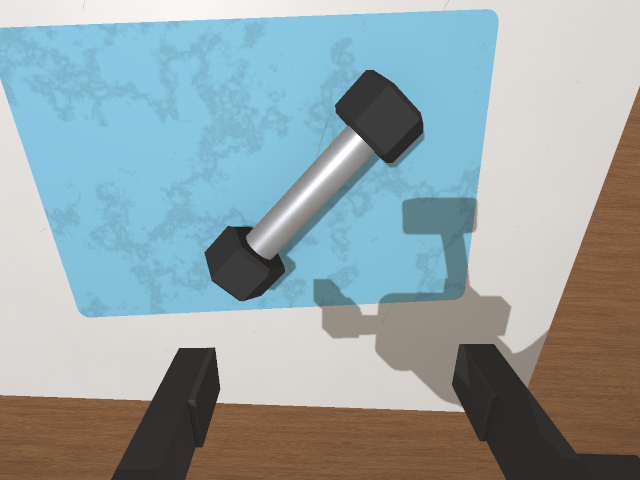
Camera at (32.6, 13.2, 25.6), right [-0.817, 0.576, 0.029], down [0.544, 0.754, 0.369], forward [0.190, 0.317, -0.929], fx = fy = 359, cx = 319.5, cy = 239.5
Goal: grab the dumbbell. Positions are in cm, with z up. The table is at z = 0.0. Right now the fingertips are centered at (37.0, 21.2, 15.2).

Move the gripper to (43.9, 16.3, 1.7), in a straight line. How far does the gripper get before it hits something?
About 13.9 cm

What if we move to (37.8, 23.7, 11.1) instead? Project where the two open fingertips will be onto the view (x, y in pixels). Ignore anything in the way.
(260, 351) and (434, 348)

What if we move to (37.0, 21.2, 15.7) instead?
(214, 378) and (460, 374)
